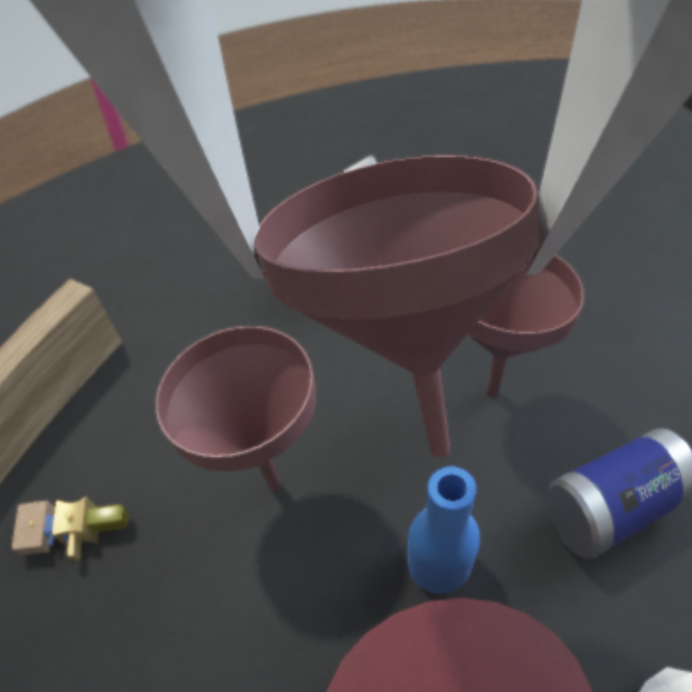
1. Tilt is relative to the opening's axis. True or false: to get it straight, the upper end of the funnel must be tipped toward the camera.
True
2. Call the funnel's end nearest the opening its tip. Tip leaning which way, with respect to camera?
Toward the camera.
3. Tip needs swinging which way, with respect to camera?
Away from the camera.
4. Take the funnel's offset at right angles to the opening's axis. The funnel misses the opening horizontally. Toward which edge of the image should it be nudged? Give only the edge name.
right
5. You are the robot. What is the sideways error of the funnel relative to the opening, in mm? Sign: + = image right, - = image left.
-5.0 mm
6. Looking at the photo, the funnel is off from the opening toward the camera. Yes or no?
No
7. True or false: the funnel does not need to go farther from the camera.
True
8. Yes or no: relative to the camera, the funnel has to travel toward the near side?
Yes
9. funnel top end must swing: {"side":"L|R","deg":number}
{"side":"R","deg":11}
